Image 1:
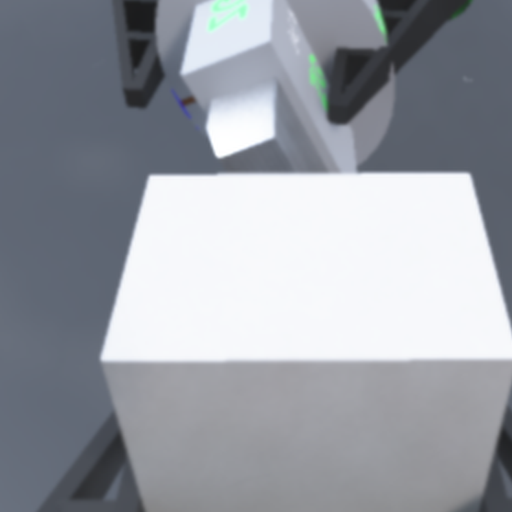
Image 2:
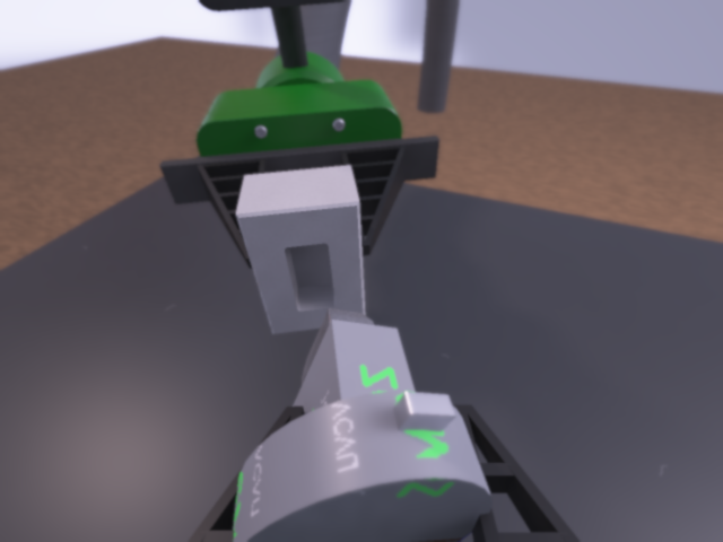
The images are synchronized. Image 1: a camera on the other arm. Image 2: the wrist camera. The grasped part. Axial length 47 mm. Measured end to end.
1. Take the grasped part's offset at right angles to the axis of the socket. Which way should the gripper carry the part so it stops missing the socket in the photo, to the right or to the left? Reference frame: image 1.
It should carry it to the right.

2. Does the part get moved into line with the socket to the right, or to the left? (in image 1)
right

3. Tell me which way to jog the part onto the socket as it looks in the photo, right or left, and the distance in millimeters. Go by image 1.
Right, 5.1 millimeters
